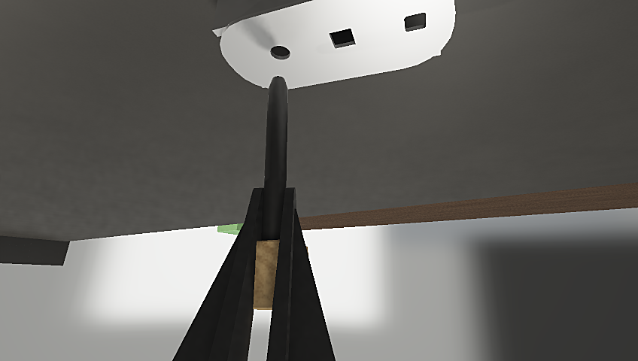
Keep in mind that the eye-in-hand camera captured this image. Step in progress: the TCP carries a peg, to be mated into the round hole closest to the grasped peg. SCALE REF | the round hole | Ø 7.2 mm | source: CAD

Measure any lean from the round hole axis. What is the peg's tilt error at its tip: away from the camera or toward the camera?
The tip is off by 3° away from the camera.
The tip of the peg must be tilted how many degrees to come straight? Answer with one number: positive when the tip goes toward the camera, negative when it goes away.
+3°
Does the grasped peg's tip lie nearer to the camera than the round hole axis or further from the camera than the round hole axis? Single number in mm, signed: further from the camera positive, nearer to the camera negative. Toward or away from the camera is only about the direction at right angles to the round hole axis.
1.7
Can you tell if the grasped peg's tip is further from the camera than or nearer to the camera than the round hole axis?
further
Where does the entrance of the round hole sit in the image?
[280, 53]
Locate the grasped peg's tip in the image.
[278, 80]
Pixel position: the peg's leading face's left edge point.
[272, 79]
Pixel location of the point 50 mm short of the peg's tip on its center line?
[274, 218]
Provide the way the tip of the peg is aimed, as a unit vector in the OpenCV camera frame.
[-0.01, -0.94, 0.34]
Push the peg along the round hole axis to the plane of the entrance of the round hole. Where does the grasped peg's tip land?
[280, 56]
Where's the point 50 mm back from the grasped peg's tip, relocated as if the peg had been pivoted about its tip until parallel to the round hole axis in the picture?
[265, 219]
